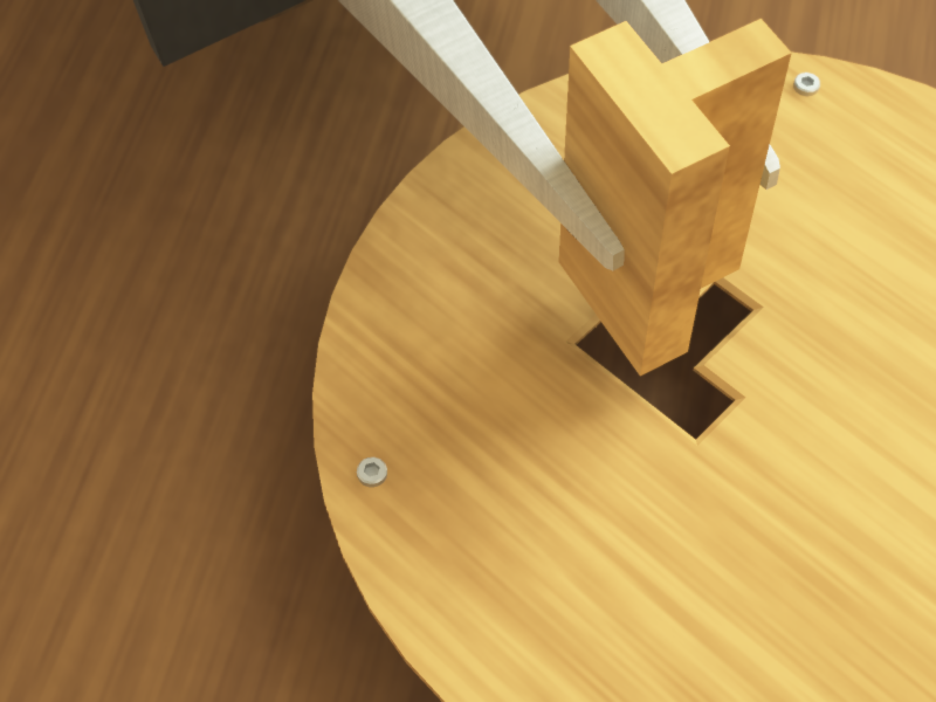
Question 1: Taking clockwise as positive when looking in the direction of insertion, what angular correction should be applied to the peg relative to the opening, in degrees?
-17°

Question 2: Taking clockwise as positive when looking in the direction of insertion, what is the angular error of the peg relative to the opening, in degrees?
17°

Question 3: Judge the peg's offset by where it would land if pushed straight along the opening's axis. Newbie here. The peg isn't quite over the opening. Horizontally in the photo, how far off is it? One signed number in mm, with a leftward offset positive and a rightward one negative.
+5 mm

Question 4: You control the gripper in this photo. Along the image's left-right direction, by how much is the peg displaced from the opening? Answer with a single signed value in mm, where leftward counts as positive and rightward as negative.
+5 mm

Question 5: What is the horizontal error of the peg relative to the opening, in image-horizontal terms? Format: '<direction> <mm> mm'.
left 5 mm

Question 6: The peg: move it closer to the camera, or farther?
Closer

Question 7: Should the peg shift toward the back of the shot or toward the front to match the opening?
Toward the front

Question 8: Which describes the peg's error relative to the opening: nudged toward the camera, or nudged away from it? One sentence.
It's nudged away from the camera.

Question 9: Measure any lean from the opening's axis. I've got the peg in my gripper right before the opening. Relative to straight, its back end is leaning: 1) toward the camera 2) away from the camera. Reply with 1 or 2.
1
